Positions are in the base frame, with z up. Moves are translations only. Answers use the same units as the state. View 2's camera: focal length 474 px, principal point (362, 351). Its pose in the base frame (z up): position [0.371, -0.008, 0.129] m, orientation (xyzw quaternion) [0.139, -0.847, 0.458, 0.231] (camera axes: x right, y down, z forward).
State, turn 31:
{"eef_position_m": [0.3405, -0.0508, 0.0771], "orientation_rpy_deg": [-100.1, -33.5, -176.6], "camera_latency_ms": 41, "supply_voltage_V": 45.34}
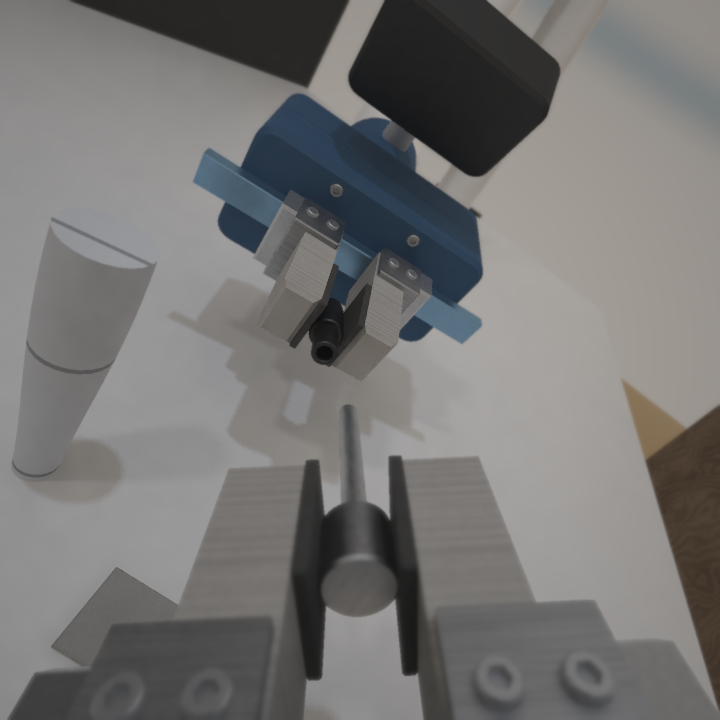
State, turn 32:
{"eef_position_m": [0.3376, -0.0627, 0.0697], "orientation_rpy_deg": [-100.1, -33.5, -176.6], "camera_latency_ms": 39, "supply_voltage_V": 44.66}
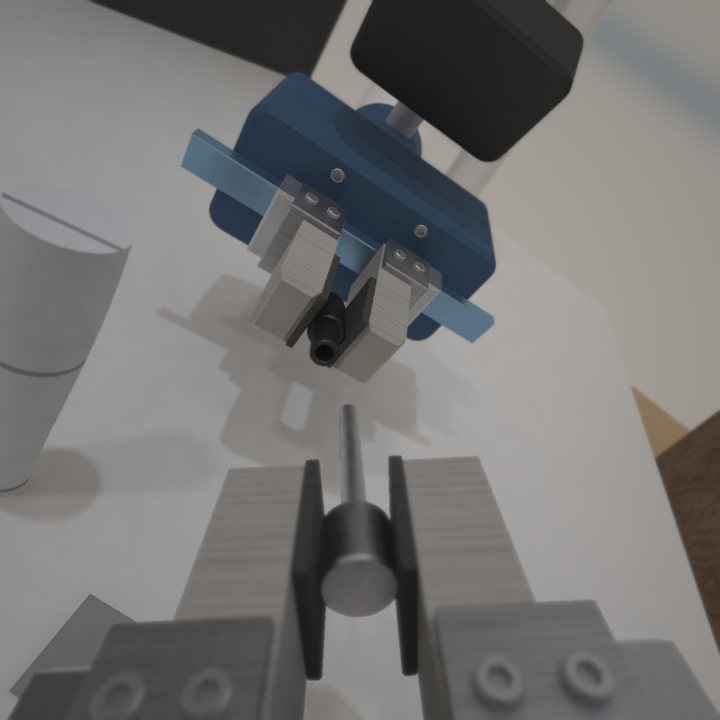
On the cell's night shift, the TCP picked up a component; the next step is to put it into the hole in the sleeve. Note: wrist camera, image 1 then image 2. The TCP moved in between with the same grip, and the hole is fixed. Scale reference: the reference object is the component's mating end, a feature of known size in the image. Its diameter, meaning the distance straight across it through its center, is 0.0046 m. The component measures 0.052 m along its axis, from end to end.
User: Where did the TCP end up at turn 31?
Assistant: [0.3405, -0.0508, 0.0771]
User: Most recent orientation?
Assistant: [-100.1, -33.5, -176.6]
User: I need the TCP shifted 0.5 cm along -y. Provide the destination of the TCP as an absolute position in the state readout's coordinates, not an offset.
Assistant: [0.3376, -0.0677, 0.0697]
